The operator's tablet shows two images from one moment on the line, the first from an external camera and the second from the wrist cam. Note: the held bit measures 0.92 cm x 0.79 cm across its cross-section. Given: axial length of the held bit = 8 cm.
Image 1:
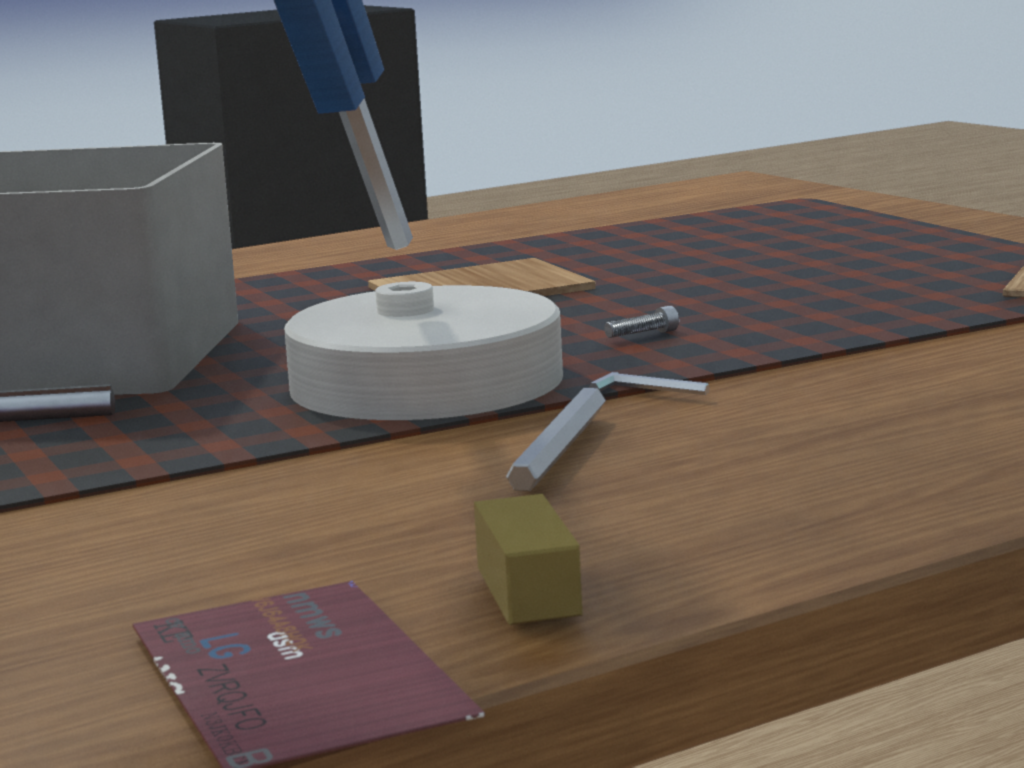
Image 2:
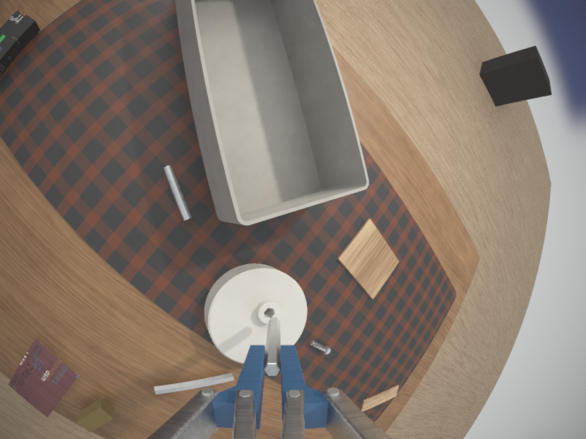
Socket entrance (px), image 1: (404, 287)
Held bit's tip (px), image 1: (400, 243)
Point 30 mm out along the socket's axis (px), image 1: (398, 200)
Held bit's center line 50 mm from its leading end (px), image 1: (355, 114)
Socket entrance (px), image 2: (269, 313)
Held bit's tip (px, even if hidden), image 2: (274, 321)
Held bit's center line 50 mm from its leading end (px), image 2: (273, 347)
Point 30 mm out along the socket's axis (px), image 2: (284, 326)
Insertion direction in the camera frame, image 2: [-0.44, -0.03, 0.90]
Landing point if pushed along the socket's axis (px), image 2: (267, 314)
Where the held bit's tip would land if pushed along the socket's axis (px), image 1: (403, 288)
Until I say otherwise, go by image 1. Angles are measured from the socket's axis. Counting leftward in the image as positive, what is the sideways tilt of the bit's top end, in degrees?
14°
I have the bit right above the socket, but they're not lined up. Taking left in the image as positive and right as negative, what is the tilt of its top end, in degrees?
14°
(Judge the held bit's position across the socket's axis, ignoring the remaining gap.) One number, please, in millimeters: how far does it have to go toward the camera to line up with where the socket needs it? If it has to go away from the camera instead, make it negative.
-2.3 mm
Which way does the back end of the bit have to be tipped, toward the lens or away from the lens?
Away from the lens
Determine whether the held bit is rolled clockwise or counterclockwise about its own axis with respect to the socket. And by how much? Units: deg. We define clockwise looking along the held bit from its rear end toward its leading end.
Counterclockwise, 17°
